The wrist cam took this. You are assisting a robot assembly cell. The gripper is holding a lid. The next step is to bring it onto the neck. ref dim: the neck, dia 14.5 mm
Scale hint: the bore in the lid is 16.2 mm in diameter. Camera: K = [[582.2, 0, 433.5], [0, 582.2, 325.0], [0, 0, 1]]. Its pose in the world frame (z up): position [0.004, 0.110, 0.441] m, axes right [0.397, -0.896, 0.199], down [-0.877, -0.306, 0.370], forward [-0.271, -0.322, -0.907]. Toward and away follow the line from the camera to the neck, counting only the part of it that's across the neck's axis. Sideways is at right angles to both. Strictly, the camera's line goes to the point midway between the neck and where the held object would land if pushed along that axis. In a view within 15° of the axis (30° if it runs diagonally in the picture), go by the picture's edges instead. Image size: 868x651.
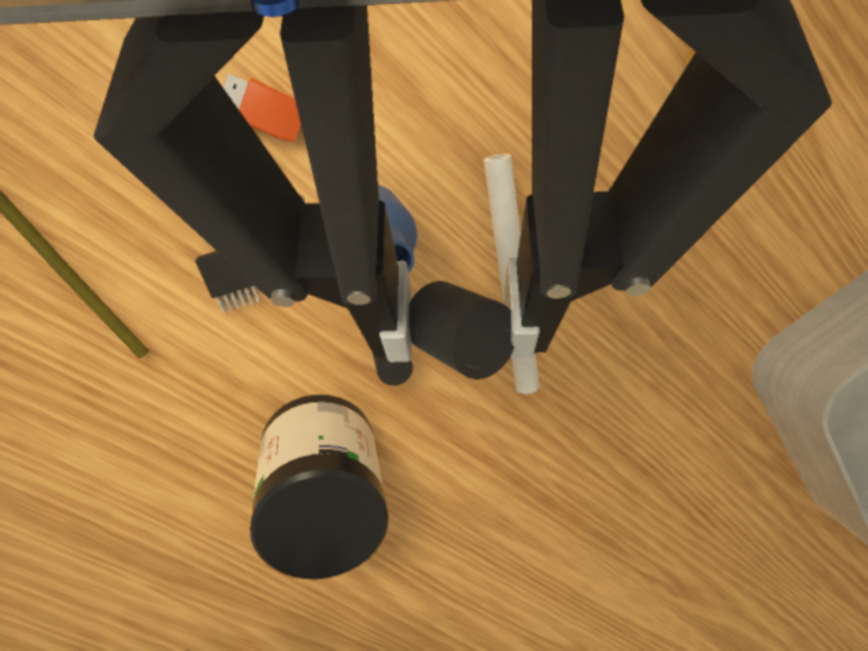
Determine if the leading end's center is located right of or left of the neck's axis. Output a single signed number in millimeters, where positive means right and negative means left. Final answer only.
2.7
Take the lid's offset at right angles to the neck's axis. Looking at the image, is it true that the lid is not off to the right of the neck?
No
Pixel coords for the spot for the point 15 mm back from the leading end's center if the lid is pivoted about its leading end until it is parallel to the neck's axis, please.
(448, 338)
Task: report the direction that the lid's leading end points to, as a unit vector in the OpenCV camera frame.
[-0.54, -0.28, 0.79]
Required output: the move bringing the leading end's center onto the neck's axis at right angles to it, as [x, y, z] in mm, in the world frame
[-3.8, -0.3, 0.0]
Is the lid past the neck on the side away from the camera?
No
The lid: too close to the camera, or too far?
Too close
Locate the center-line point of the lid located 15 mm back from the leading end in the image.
(469, 332)
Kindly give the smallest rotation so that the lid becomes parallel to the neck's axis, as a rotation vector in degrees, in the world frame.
[-19, -11, 0]
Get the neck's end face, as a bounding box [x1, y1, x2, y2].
[375, 241, 414, 279]
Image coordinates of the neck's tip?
(395, 260)
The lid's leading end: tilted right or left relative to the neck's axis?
left
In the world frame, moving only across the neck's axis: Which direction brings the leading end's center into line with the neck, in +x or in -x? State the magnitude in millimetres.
3.8 mm -x
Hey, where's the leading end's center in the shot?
(435, 316)
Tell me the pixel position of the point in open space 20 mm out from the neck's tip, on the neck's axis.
(403, 276)
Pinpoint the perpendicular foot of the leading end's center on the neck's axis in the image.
(430, 329)
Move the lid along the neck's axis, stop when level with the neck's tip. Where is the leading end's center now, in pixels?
(398, 250)
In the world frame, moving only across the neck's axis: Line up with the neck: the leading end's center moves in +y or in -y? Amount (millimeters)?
0.3 mm -y
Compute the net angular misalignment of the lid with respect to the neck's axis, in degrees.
22
